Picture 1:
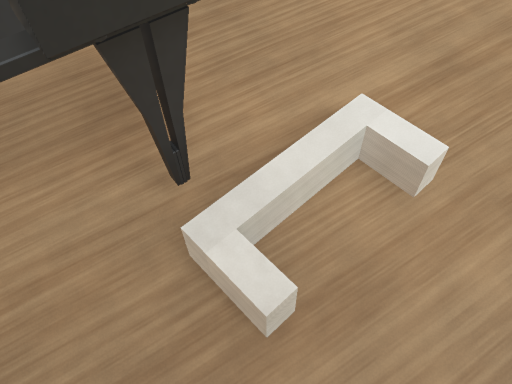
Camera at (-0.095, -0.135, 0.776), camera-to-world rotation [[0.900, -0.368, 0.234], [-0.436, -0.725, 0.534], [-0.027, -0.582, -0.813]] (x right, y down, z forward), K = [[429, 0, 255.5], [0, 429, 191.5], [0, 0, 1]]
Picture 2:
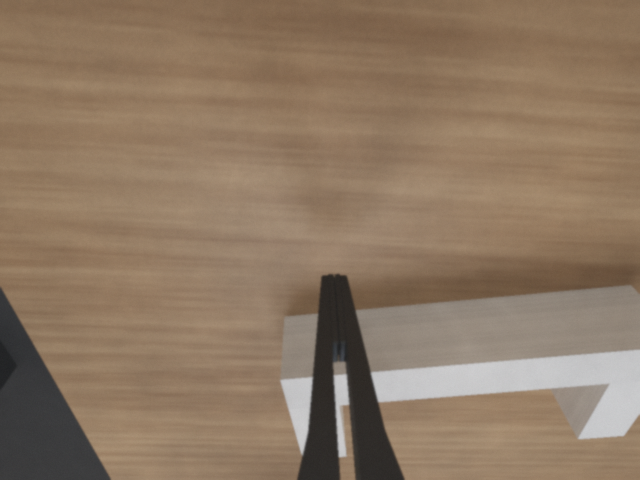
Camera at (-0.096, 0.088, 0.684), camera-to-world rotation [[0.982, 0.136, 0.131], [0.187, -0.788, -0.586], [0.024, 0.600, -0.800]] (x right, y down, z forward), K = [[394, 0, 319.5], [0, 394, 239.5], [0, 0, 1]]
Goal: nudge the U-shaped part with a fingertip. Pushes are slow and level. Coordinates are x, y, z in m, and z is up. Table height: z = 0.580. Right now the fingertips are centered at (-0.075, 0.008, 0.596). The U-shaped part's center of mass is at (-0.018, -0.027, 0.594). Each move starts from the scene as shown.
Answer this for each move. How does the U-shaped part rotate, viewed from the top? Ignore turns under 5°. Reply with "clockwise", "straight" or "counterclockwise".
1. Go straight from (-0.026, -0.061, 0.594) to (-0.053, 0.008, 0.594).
clockwise
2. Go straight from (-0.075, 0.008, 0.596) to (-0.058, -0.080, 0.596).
counterclockwise
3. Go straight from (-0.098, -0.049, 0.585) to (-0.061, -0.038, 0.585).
straight
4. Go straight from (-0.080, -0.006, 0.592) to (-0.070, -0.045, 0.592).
counterclockwise
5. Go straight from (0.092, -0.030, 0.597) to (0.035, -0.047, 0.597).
clockwise
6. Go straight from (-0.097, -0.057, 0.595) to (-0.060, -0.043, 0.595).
straight
